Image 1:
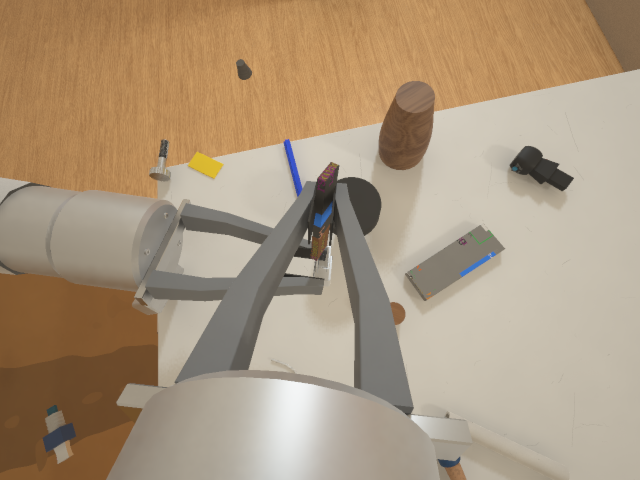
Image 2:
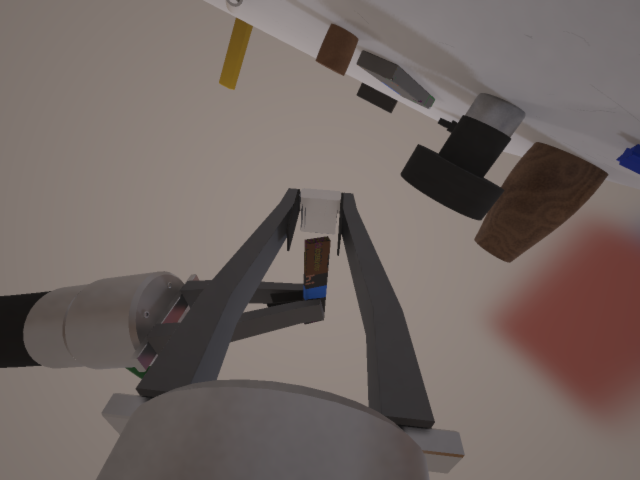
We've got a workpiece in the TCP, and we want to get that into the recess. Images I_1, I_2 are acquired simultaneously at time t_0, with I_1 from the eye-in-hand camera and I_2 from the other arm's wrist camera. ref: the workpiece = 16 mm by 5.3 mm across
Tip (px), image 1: [318, 251]
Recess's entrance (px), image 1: [323, 256]
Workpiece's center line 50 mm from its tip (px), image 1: [324, 206]
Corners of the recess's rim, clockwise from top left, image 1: [319, 246], [328, 247], [326, 267], [317, 266]
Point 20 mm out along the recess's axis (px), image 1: [323, 241]
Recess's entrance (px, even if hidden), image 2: [318, 228]
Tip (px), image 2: [317, 239]
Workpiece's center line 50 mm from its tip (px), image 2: [314, 295]
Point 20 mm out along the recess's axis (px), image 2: [316, 254]
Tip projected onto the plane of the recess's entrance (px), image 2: [318, 231]
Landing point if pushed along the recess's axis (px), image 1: [318, 256]

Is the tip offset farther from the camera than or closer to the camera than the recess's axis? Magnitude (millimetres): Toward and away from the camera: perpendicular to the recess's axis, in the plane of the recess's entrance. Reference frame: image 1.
0 mm

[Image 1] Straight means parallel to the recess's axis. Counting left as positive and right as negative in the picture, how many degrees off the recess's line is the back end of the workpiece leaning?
-4°

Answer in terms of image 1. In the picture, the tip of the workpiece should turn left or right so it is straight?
right

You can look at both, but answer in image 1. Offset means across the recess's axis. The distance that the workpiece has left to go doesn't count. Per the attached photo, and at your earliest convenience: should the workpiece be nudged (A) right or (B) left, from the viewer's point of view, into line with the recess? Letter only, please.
A

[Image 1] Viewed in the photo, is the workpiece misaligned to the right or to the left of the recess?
Left

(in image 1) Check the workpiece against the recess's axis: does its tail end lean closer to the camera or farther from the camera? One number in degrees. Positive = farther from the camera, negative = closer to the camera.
0

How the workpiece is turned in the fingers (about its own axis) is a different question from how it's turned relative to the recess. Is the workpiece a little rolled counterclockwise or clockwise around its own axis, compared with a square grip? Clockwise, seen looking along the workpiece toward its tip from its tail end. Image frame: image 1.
Clockwise

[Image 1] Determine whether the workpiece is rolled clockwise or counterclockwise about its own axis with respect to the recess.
Clockwise

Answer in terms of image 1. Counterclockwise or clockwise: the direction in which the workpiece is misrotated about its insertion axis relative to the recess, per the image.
clockwise

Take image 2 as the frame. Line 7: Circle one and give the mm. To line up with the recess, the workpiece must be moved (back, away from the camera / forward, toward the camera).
Back, away from the camera, 3 mm

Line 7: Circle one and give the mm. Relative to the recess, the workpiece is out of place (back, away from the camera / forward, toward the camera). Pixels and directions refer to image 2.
Forward, toward the camera, 3 mm
